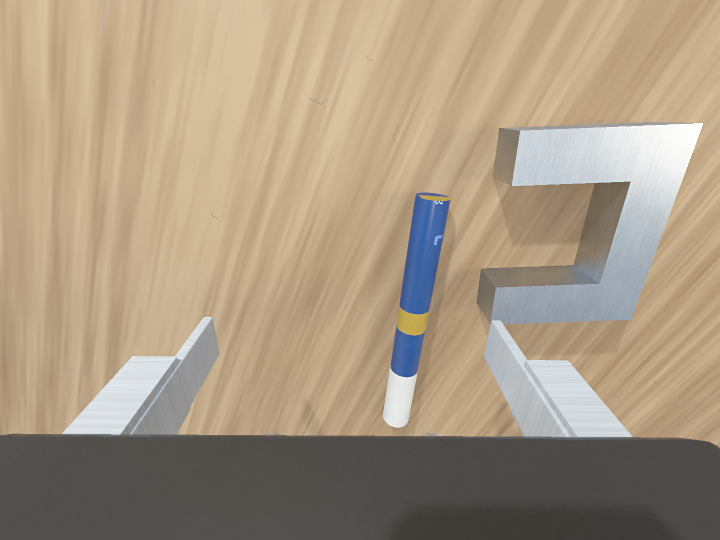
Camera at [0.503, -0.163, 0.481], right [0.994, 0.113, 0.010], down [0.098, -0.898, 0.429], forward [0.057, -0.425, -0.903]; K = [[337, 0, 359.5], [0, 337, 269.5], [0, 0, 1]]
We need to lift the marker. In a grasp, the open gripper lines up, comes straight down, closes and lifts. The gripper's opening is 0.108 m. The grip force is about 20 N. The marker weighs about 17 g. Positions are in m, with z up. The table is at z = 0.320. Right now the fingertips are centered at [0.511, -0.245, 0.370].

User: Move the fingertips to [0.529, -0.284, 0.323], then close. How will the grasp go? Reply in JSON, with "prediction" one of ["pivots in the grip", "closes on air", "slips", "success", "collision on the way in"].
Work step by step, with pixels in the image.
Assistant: Open fingertips: [283, 343] and [469, 345]
Their height above the table: 0.003 m
Way in: clear.
The fingers overlap it by 0.013 m from their tips.
Width at the pads: 0.018 m
Once gripped, the pads press on it head-on.
Weight: about 17 g
Center of mass: [411, 325], 0.018 m horizontally from the middle of where it's gripped
The pads can hold that.
Answer: {"prediction": "success"}

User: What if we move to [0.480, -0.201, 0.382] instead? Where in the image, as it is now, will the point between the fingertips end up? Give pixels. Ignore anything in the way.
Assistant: [267, 235]

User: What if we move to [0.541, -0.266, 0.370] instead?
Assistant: [417, 382]

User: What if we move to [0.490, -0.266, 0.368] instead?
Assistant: [299, 369]

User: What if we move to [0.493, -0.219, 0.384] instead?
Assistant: [308, 293]

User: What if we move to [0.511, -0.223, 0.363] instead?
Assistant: [359, 280]

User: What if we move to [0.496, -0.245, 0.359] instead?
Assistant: [319, 318]
